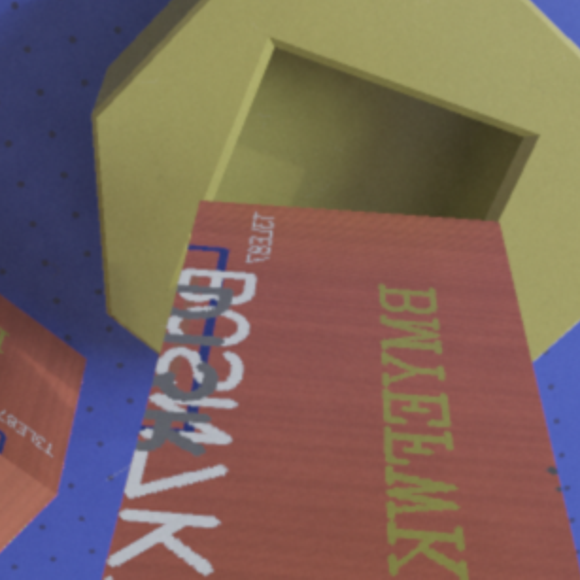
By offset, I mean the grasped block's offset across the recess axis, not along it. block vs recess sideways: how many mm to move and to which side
6.8 mm, right
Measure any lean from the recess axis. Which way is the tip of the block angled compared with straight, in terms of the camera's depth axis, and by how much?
Toward the camera, 4°
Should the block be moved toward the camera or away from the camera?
toward the camera
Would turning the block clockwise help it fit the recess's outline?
Yes.
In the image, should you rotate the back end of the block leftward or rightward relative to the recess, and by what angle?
Rightward, 7°
